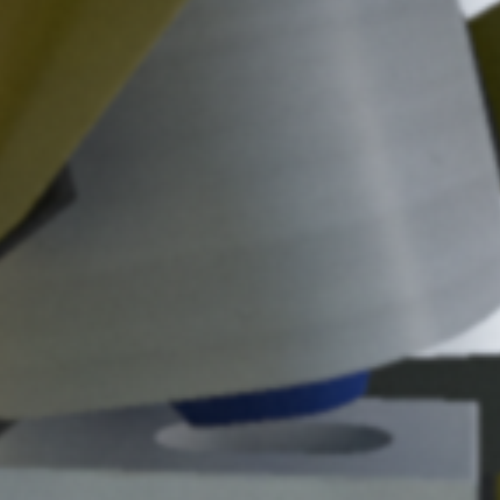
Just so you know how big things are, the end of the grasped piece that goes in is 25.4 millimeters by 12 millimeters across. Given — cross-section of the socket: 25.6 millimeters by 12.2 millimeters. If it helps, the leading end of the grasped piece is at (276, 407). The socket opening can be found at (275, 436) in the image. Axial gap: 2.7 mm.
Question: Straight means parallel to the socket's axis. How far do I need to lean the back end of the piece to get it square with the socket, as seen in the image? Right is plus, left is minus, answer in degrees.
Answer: 15°

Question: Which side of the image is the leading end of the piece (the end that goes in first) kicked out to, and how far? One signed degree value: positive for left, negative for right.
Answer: -15°

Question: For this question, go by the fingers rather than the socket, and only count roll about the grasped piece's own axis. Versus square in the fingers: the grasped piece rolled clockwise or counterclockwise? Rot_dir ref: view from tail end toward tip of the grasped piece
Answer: counterclockwise

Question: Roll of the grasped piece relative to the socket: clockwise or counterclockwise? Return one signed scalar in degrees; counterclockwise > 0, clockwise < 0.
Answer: -22

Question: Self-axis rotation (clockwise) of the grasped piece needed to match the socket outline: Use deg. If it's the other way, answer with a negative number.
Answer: -22

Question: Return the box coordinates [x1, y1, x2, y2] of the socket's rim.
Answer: [155, 420, 392, 454]

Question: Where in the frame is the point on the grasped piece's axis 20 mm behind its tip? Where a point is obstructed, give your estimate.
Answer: (223, 230)

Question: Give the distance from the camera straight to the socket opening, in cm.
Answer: 14.7 cm

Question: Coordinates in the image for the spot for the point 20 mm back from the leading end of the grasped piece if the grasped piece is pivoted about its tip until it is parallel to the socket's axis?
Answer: (272, 225)

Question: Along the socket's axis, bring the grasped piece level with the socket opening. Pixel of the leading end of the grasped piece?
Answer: (276, 431)

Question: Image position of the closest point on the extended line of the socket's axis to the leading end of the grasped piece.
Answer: (275, 412)

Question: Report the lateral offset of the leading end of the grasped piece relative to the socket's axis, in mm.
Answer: 2
